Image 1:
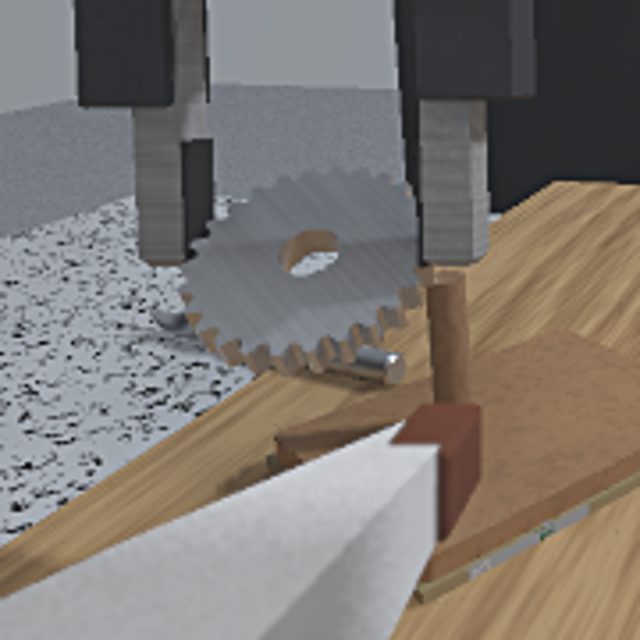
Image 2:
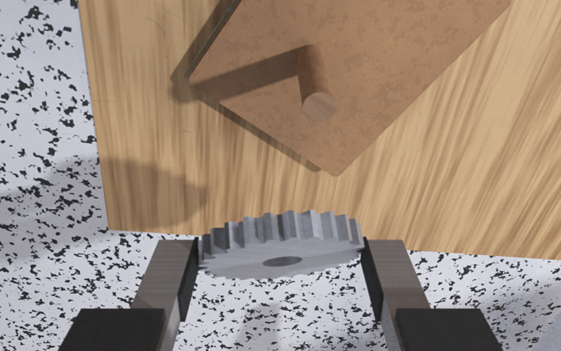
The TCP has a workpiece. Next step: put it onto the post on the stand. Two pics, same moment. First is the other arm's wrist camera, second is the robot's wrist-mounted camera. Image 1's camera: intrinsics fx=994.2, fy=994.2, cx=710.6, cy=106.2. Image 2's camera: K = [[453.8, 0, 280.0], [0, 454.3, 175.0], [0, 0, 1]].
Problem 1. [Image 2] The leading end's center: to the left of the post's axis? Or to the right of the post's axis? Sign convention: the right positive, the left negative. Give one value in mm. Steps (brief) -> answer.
Leading end at [279, 238], post at [319, 107]
Gap along the axis ≈ 15.6 mm
Pushed straight on, it lands at [278, 209]
Its miss has a component of 50.5 px to the left
Scale that way ≈ 2.9 px/mm
Offset = 50.5 / 2.9 = 17.4 mm
Answer: -17.4
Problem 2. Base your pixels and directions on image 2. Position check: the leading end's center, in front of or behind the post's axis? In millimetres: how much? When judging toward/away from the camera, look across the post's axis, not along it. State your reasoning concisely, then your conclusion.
Image 2: leading end at [279, 238], post at [319, 107]
Image 1: leading end at [318, 274], post at [445, 276]
Let g be the gap along the axis, d the offset away from image 2's camera, and s the offset to the right in image 2
s ≈ -17.4 mm
In image 2 it looks 40.3 mm out along the axis: 0.46 g + 0.88 d + 0.12 s = 40.3
In image 1 it looks 3.8 mm out along the axis: 0.94 g - 0.32 d - 0.1 s = 3.8
Solving: g = 15.8 mm, d = 39.9 mm
Answer: Behind, 39.9 mm
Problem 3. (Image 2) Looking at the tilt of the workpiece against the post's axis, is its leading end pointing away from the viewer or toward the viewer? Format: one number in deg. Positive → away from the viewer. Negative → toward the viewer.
-31
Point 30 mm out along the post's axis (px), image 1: [437, 171]
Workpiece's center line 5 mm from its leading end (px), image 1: [313, 260]
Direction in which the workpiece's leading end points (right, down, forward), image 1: [-0.01, 0.75, 0.67]
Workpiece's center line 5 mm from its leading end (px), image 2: [281, 252]
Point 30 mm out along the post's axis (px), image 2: [330, 158]
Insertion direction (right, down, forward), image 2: [-0.03, -0.57, 0.82]
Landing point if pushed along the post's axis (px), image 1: [324, 337]
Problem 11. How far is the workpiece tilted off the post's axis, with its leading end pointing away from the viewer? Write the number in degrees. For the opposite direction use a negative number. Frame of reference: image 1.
+30
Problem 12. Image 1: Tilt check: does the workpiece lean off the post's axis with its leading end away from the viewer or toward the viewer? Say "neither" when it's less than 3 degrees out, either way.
Away
